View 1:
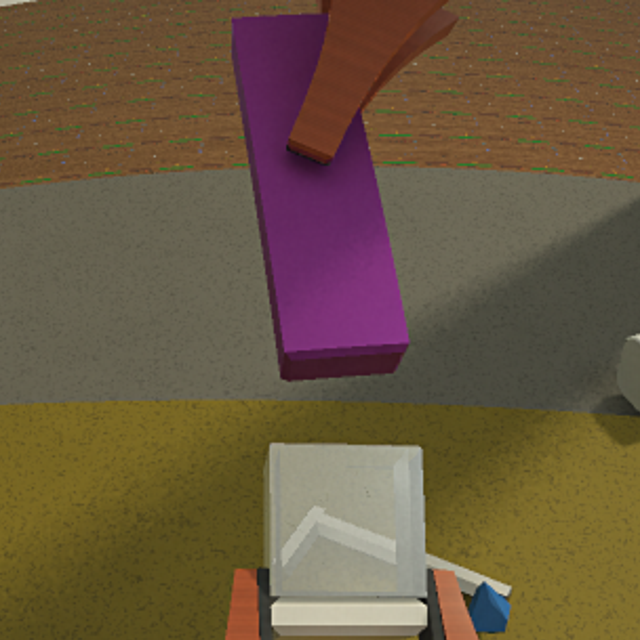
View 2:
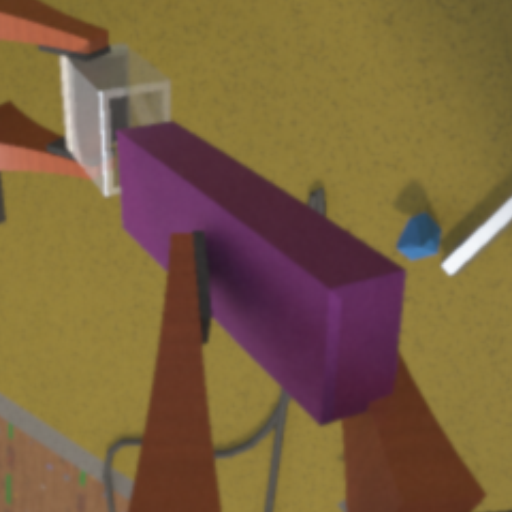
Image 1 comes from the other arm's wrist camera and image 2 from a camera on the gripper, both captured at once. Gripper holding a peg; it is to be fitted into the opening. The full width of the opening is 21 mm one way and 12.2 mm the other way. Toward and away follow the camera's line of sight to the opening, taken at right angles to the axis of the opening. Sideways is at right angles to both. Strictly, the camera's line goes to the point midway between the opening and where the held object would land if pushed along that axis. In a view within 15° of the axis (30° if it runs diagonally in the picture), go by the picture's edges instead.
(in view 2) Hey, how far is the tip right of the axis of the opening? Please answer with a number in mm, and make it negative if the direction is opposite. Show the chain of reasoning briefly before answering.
Tip at [145, 173], opening at [137, 139]
Gap along the axis ≈ 14.7 mm
Pushed straight in, it lands at [120, 145]
Its miss has a component of 17.0 px left
Scale that way ≈ 4.65 px/mm
Offset = 17.0 / 4.65 = 3.7 mm
Answer: -3.7

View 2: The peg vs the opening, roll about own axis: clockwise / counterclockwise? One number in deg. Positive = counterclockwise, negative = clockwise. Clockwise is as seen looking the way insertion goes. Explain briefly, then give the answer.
Across its tip, its midline runs from [122, 177] to [167, 169]
Matched to the opening, that would run from [122, 177] to [167, 168]
So it's rolled about 1° clockwise
Answer: -1

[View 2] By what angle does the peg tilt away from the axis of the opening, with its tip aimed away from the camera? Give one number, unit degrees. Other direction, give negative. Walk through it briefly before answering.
Tip at [145, 173]
50 mm back along its center line: [267, 270]
If it were straight, that would be at [261, 301]
The difference has a component of 17.1 px towards the camera
At about 4.72 px/mm, that's 17.1 / 4.72 = 3.6 mm
Its back end leans asin(3.6 / 50) = 4° that way, so its tip points away from the camera
Answer: 4

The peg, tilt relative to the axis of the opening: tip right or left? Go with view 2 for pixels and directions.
Left

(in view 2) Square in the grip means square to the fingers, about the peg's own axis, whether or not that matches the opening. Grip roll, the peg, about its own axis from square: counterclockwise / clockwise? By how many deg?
Counterclockwise, 2°
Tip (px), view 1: [344, 366]
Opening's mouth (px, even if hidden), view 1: [339, 456]
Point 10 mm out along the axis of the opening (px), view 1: [337, 400]
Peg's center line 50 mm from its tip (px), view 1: [302, 130]
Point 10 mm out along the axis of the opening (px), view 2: [155, 157]
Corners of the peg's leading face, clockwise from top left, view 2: [120, 132], [165, 125], [169, 211], [125, 219]
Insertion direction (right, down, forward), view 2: [-0.34, -0.49, 0.80]
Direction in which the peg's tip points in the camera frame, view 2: [-0.35, -0.40, 0.85]
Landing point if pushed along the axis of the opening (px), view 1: [347, 450]
